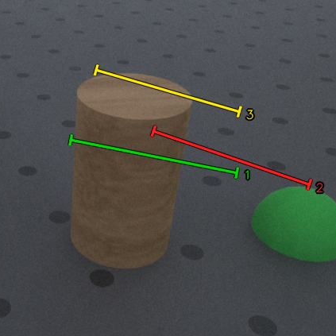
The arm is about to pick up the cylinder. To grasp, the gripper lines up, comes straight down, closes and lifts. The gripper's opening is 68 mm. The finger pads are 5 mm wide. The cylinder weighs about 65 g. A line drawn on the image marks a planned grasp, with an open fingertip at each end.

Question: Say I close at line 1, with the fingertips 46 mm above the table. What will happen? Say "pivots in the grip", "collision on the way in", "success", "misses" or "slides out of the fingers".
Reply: success
